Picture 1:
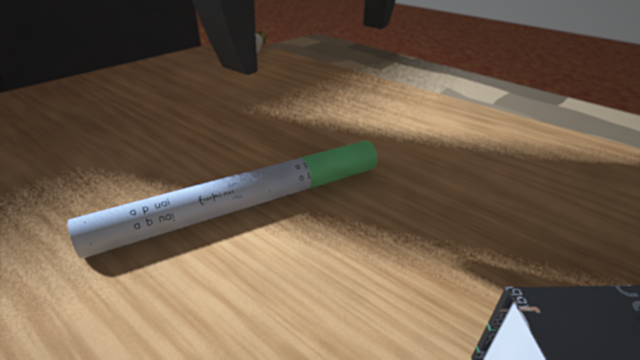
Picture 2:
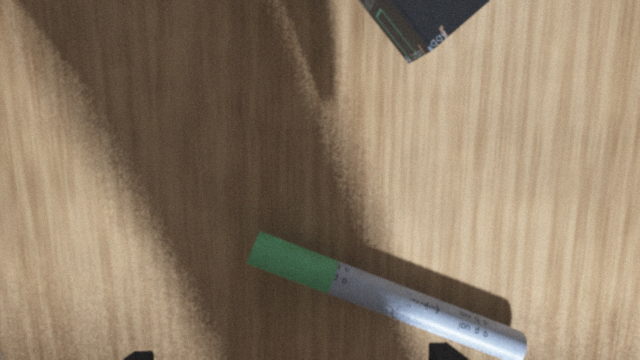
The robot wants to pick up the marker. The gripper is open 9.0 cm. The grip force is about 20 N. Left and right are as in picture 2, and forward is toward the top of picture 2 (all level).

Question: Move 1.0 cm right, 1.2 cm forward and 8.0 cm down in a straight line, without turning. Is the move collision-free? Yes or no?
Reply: No
